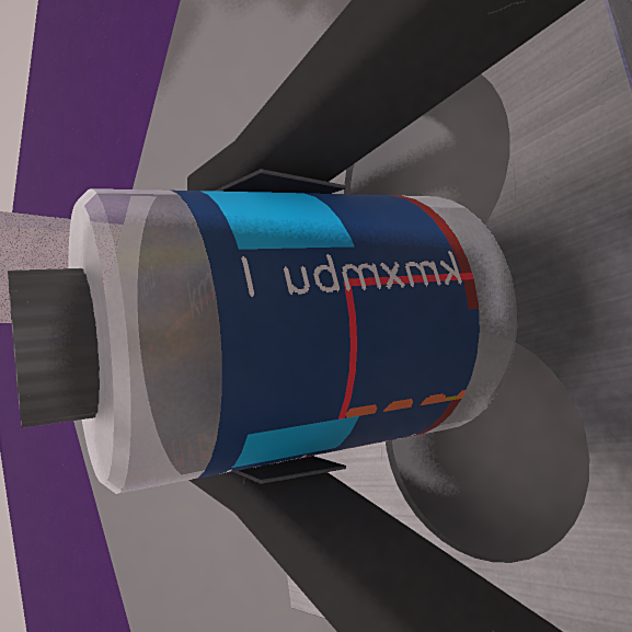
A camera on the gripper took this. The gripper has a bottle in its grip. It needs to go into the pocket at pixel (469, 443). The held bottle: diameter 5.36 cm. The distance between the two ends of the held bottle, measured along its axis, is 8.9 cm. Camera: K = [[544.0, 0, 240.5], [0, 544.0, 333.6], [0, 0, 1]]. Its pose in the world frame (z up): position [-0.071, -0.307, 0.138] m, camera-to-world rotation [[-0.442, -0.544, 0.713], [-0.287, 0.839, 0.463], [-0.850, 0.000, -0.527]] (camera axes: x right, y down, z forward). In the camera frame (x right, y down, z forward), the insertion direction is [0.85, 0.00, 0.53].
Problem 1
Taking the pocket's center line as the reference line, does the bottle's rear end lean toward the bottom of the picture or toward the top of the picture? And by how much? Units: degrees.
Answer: 4° down
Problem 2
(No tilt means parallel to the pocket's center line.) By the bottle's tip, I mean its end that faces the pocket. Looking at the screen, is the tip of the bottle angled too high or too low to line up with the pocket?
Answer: Too high
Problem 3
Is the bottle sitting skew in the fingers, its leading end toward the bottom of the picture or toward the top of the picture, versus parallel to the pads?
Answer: up
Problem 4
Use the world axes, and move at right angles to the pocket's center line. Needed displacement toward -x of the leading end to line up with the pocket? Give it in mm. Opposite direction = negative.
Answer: 19.0
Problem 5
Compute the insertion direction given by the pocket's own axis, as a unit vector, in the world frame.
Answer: [0.00, 0.00, -1.00]
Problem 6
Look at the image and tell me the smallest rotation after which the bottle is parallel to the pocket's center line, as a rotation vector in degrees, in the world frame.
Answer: [9, -5, 0]
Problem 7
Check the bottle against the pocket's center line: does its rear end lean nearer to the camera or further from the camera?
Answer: further
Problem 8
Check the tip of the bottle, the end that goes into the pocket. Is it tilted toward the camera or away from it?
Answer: Toward the camera
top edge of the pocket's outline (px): (456, 331)
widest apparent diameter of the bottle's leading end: 214 px
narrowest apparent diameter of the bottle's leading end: 152 px
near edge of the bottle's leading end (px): (513, 294)
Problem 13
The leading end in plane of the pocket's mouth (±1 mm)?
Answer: no
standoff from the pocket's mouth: 13.2 mm
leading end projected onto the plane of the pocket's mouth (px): (460, 315)
